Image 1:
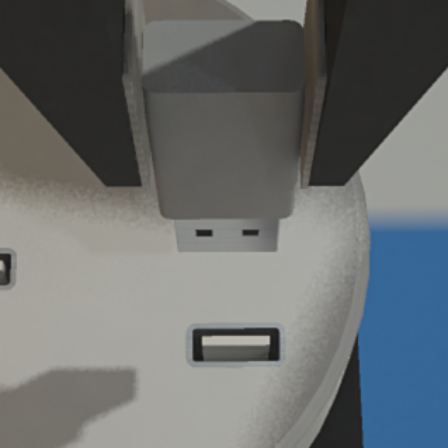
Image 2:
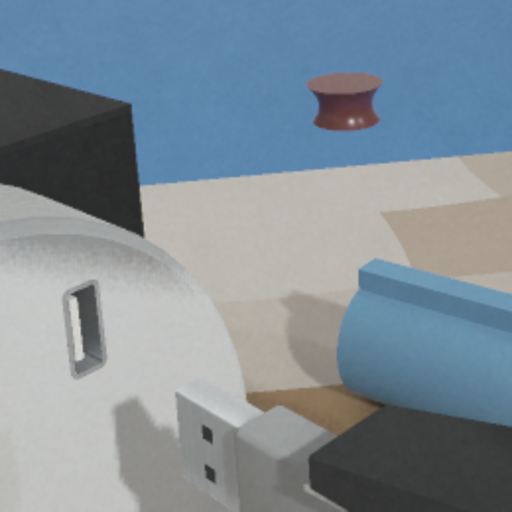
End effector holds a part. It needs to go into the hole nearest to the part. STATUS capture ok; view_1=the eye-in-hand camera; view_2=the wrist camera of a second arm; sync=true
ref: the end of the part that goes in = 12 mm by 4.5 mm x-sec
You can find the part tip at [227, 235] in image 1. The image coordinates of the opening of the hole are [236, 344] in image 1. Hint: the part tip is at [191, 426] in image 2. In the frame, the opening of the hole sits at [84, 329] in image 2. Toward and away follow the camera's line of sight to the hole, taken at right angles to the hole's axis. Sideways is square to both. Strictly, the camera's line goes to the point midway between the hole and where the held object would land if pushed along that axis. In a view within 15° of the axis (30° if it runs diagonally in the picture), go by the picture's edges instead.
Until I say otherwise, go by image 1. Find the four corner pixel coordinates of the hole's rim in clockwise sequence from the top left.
[192, 328], [279, 327], [280, 361], [192, 362]

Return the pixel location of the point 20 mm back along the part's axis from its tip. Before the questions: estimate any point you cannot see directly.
[225, 154]

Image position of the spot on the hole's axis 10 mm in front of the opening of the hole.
[236, 322]

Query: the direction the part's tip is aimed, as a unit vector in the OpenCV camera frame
[0.00, 0.33, 0.94]

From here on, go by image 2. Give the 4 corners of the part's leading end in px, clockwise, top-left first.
[173, 389], [202, 375], [208, 462], [181, 477]

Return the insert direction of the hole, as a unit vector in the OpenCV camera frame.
[-0.60, -0.12, 0.79]

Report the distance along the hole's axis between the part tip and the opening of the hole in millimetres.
28 mm

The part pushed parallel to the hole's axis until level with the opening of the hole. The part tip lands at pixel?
[58, 349]

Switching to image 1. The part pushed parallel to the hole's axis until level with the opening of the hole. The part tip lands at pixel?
[227, 312]

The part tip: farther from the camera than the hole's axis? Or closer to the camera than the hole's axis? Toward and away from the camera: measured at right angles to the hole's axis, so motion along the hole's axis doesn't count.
Farther

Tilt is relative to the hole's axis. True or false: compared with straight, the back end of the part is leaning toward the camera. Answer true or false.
false

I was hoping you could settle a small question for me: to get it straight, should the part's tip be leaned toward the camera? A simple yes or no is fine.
No

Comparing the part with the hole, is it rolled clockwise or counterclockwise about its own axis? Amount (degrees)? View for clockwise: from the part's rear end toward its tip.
0°
